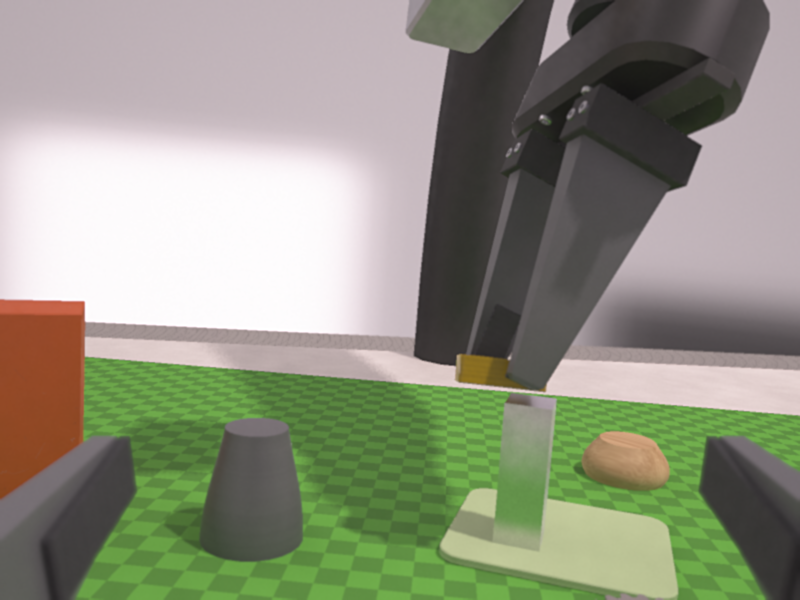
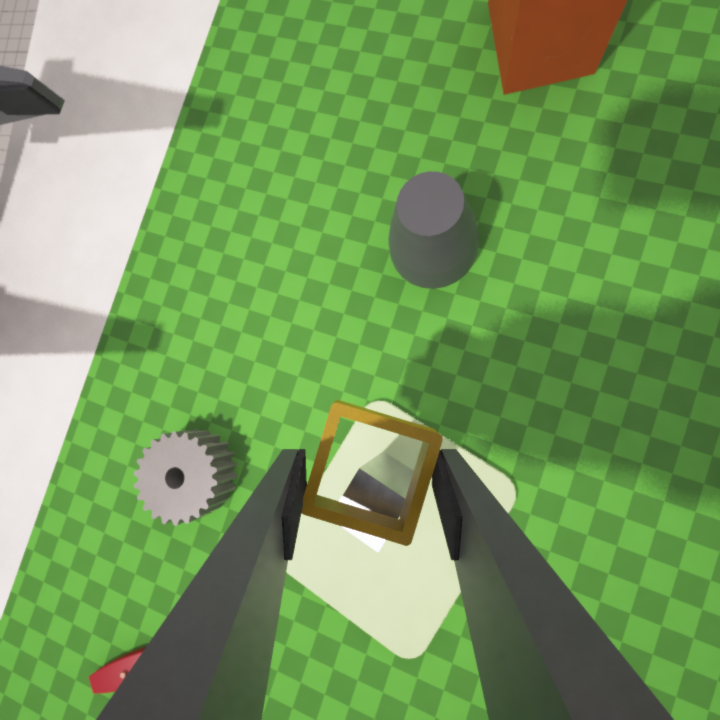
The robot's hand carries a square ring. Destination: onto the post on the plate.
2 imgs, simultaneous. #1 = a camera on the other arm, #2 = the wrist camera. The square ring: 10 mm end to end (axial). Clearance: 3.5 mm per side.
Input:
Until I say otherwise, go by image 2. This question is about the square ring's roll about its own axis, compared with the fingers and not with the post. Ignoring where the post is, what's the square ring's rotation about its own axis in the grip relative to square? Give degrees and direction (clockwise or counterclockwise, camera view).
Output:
17° clockwise
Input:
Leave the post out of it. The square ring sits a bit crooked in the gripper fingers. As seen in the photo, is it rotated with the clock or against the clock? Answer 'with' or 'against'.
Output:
with
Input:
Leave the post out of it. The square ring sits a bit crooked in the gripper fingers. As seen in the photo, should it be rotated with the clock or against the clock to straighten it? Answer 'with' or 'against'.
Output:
against
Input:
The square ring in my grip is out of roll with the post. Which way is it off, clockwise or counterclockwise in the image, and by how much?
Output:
Counterclockwise, by 14°.
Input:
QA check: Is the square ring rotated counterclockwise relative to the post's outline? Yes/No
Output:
Yes
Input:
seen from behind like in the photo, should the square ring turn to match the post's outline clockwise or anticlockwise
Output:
clockwise
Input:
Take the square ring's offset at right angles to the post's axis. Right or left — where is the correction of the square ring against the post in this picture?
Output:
Left
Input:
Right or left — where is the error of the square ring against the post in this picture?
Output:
Right
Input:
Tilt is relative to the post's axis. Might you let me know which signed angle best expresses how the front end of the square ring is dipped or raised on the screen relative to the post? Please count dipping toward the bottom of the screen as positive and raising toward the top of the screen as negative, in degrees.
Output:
-5°
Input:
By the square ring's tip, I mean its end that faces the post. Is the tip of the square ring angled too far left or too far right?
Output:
Too far left
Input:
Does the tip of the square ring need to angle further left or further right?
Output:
Further right
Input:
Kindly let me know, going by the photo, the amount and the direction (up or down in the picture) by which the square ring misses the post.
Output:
Up, 13.1 mm
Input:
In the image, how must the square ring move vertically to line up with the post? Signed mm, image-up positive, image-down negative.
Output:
-13.1 mm
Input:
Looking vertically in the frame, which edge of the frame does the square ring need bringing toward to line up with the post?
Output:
The bottom edge
